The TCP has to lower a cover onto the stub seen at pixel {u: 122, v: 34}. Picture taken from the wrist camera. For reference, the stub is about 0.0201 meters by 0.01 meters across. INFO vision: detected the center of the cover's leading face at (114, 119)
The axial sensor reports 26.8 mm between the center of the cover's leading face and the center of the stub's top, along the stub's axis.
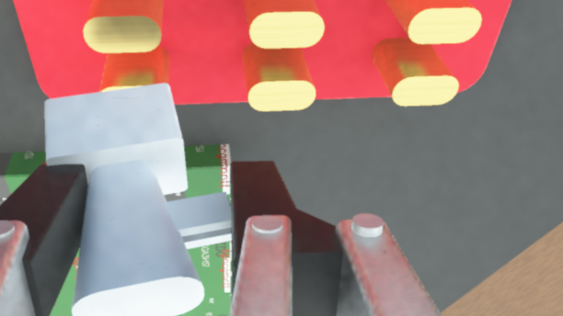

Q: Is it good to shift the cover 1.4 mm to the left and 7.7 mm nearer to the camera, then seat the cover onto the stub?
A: Not yet. Swing the cover's back end 11° to the left and 5° nearer to the camera, pivoting on its leading end. Then make that move, and slide it straight on.

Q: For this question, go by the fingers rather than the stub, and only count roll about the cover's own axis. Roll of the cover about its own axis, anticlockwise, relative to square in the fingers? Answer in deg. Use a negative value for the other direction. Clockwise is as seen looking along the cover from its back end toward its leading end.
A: -1

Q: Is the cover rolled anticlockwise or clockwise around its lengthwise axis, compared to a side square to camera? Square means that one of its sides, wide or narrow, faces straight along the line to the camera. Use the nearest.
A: anticlockwise
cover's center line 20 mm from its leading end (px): (123, 183)
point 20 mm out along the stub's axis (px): (115, 74)
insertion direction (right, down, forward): [-0.08, -0.70, 0.71]
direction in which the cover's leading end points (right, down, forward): [-0.24, -0.78, 0.58]
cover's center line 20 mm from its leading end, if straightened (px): (104, 175)
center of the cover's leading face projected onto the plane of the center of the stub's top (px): (123, 61)
